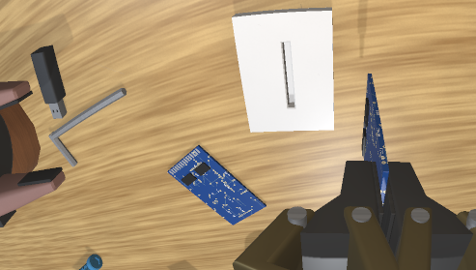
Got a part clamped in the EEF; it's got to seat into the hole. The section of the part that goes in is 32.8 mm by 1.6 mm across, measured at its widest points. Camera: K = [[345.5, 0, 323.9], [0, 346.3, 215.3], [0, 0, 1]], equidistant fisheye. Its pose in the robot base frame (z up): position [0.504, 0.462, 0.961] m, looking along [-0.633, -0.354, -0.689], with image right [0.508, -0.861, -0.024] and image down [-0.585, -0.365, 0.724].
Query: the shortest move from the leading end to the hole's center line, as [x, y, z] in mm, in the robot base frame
[-14.6, 32.4, 0.0]

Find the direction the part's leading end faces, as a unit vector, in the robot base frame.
[0.02, 0.00, -1.00]

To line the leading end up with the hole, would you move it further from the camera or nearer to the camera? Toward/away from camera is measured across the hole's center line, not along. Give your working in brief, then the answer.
Leading end at [366, 108], hole at [288, 76]
Gap along the axis ≈ 24.3 mm
Pushed straight in, it lands at [362, 84]
Its miss has a component of 4.4 px further from the camera
Scale that way ≈ 1.88 px/mm
Offset = 4.4 / 1.88 = 2.3 mm
Answer: nearer

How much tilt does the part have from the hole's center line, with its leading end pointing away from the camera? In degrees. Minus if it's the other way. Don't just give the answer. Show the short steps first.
If it were straight, the part would be seen about 29° from end-on
It's seen about 30° from end-on
Its back end leans 30 - 29 = 1° further from the camera, so its leading end points nearer to the camera
Answer: -1

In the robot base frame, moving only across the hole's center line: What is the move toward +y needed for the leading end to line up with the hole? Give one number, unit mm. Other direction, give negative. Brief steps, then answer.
Move to the right ≈ -35.5 mm, along [0.47, -0.88, 0.00]
Move further from the camera ≈ -2.3 mm, along [-0.88, -0.47, 0.00]
y: -35.5 × -0.88 + -2.3 × -0.47 = 32.3 mm
Answer: 32.3

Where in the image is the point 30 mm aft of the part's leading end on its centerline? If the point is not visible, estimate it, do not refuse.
[372, 150]

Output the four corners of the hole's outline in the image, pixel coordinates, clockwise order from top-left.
[281, 42], [289, 42], [294, 107], [288, 107]

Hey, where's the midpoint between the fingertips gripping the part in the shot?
[375, 186]

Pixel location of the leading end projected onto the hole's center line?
[282, 99]

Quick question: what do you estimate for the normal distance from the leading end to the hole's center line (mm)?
35.5 mm
